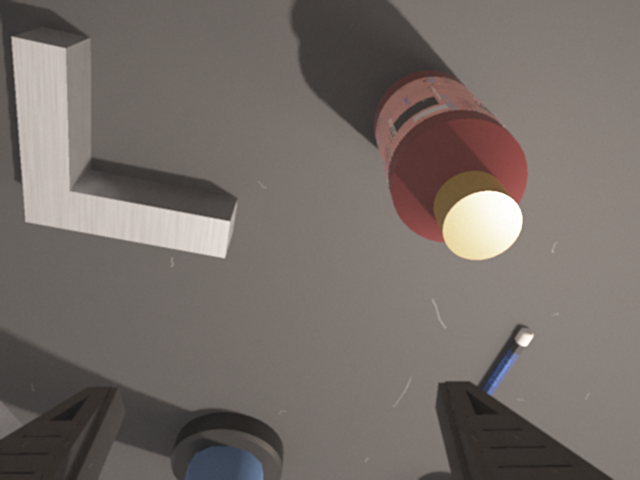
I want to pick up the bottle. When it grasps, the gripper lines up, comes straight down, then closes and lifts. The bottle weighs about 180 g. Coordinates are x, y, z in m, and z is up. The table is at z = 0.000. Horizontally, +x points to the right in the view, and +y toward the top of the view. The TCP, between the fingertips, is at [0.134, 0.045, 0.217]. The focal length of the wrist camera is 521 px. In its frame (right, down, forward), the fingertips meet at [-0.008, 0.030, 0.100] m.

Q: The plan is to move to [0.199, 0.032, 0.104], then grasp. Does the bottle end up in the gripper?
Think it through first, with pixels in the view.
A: Open fingertips: [388, 203] and [542, 200]
Their height above the table: 0.104 m
Way in: clear.
The fingers overlap it by 0.019 m from their tips.
Width at the pads: 0.027 m
Once gripped, the pads press on it head-on.
Weight: about 180 g
Center of mass: [442, 155], 0.001 m horizontally from the middle of where it's gripped
The pads can hold that.
Answer: Yes

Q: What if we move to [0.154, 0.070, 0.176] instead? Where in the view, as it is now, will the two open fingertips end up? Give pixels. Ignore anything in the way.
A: [245, 193] and [501, 188]
